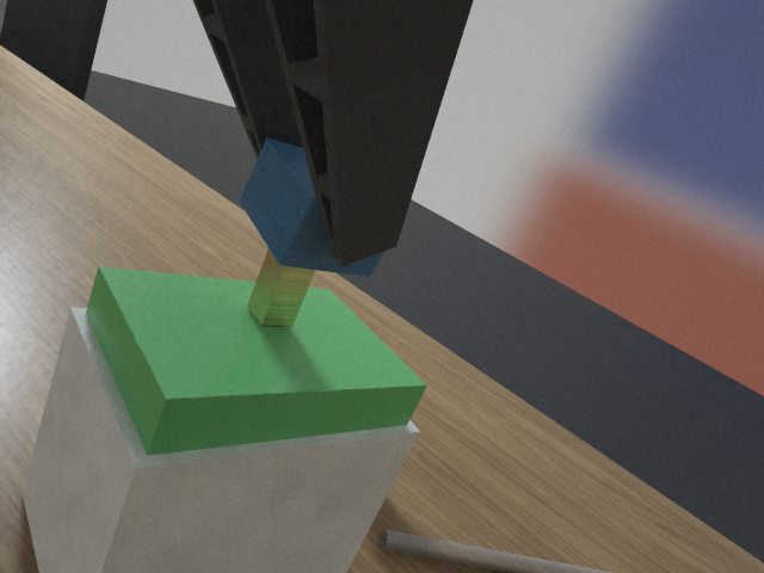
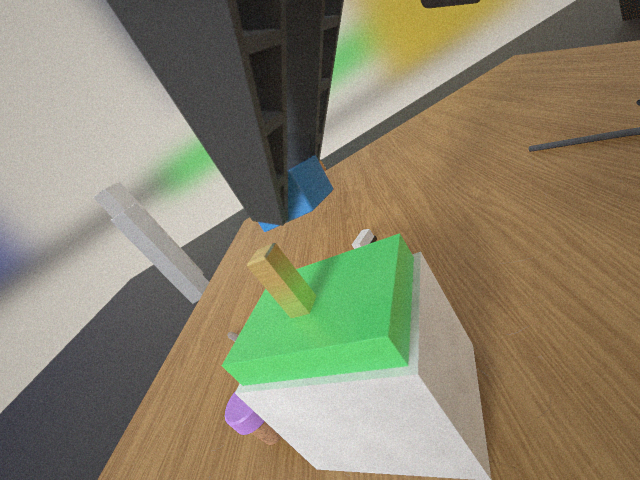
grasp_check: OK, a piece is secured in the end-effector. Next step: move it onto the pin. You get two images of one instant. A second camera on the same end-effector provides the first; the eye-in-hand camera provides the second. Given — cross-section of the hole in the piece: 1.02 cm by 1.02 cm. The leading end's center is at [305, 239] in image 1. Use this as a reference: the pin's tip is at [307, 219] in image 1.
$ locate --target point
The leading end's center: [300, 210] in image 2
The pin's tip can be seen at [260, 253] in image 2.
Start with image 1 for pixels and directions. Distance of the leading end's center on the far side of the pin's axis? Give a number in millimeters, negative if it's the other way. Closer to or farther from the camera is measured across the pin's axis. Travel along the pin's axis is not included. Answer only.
-22.3
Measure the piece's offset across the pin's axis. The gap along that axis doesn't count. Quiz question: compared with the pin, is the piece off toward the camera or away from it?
Toward it
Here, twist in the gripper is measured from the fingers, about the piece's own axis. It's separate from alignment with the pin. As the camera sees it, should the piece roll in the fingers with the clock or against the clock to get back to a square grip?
with the clock
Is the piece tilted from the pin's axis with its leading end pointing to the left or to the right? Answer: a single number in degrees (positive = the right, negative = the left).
-5
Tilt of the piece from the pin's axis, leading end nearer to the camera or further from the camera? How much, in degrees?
7° further
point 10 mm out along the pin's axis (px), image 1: [321, 182]
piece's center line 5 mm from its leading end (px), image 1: [315, 219]
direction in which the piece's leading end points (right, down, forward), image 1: [-0.47, 0.78, 0.42]
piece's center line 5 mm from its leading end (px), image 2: [293, 199]
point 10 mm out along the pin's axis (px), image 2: [243, 231]
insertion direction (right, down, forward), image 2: [0.53, 0.76, 0.36]
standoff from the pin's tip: 1.9 mm
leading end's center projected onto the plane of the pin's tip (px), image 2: [302, 214]
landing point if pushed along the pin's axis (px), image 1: [301, 247]
